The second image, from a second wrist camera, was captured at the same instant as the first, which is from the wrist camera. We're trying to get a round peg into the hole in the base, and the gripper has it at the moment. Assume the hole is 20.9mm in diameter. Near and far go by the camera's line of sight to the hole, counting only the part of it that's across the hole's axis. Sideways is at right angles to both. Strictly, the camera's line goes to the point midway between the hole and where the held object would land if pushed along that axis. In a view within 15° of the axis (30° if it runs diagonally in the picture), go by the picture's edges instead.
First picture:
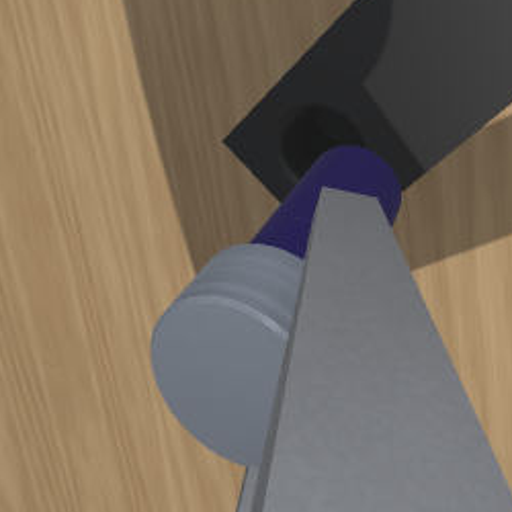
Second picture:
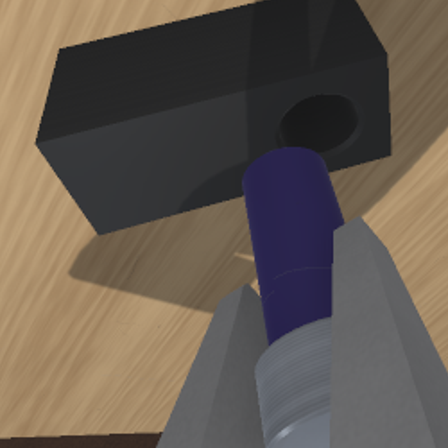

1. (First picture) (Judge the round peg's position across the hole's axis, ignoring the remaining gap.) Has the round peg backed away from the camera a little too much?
No
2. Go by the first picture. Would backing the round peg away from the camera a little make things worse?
No
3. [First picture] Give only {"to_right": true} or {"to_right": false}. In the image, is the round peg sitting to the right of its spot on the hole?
{"to_right": true}
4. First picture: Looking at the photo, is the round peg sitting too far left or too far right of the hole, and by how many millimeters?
Too far right, 10.2 mm
